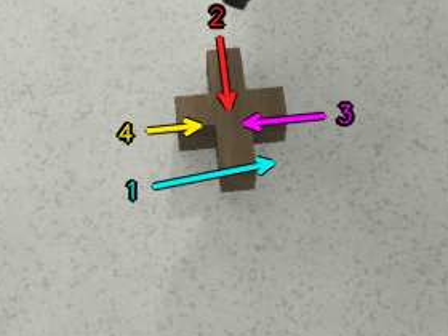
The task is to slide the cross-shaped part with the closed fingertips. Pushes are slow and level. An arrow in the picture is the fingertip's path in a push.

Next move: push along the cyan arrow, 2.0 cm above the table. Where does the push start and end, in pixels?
From (154, 186) to (271, 163)

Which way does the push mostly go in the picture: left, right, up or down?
right

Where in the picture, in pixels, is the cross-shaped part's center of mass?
(230, 119)

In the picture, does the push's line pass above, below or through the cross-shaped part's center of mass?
Below it

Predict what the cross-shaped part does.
It slides, and turns counterclockwise by about 40° (seen from above).
